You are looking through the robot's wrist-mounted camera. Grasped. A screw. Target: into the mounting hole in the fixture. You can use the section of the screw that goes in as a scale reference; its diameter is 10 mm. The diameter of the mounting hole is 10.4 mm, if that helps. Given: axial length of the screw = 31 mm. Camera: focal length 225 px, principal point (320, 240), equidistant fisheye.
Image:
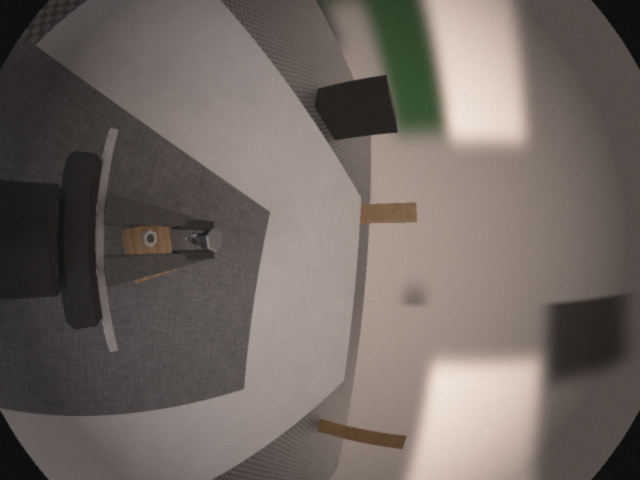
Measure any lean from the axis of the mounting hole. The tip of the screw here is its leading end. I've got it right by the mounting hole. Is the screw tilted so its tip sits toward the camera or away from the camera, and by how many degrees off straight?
Tip toward the camera, 4°

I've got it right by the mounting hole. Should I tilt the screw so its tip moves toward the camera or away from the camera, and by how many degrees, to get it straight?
Tip away from the camera, 4°
